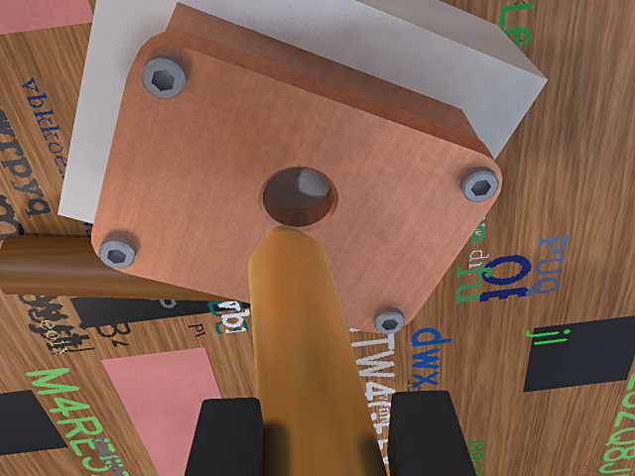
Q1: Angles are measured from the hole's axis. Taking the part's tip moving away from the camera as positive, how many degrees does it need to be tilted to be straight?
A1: -4.7°
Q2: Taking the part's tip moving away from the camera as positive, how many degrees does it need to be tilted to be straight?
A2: -4.7°
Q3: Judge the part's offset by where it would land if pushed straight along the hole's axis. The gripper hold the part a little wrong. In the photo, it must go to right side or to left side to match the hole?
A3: Right side
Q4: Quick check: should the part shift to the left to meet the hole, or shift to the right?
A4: It should shift to the right.
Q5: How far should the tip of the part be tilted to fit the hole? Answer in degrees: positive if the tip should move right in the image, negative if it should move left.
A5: +4.5°
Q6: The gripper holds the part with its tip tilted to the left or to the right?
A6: The tip is tilted to the left.
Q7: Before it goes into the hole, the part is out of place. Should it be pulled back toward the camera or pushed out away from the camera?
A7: Pulled back
